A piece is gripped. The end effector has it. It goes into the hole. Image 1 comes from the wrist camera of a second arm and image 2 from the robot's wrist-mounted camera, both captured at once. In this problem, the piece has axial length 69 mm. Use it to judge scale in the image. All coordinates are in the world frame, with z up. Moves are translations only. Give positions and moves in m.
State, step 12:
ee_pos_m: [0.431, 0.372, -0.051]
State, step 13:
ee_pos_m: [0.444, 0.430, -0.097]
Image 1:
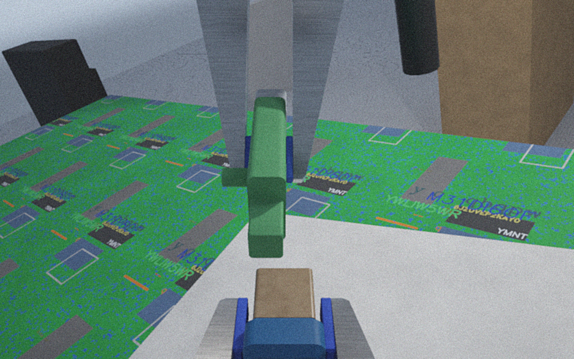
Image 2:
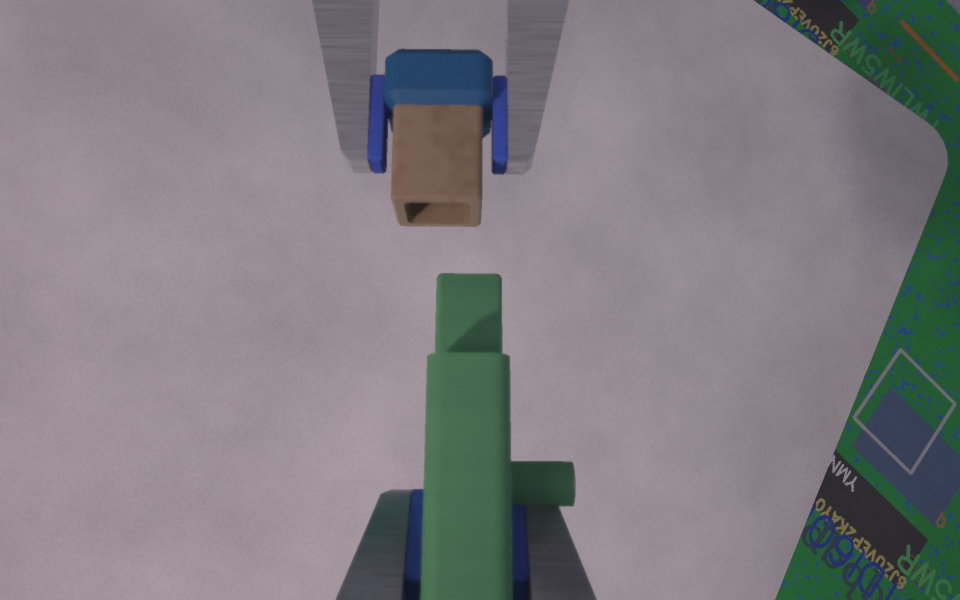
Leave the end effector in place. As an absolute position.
[0.444, 0.430, -0.097]

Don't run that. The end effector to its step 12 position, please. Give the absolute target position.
[0.431, 0.372, -0.051]
